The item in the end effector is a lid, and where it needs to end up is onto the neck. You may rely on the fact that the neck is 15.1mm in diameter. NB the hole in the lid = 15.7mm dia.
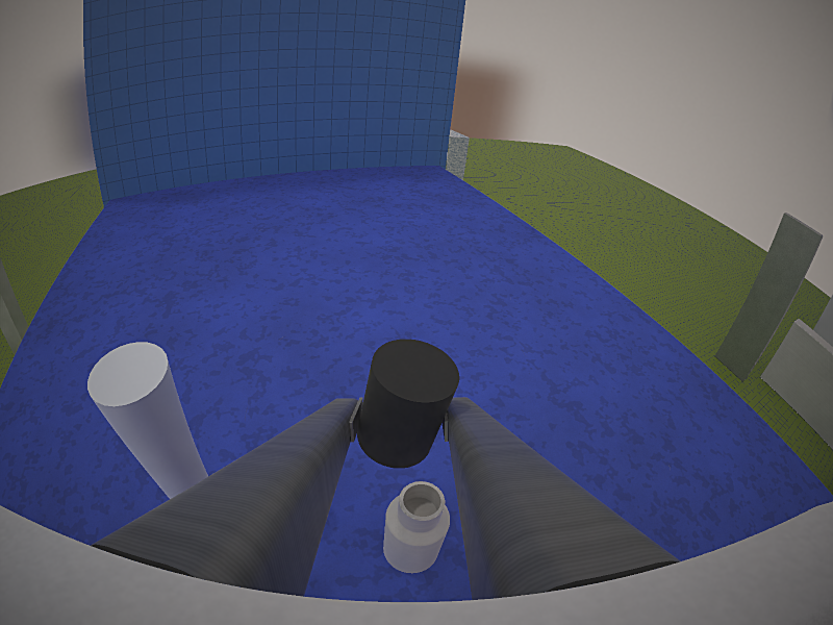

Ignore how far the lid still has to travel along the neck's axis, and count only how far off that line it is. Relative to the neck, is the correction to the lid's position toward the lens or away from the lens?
Away from the lens
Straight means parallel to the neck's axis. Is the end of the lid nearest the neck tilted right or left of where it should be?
left
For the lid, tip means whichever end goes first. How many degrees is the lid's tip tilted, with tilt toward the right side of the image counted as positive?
-8°
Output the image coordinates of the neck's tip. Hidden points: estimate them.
(422, 500)
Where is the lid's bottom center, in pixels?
(394, 437)
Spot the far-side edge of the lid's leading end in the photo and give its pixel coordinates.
(399, 410)
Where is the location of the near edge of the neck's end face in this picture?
(419, 520)
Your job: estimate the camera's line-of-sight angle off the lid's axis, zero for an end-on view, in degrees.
38°
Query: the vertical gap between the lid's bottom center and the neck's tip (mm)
35.0 mm
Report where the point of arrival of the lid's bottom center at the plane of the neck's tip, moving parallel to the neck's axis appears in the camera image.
(388, 500)
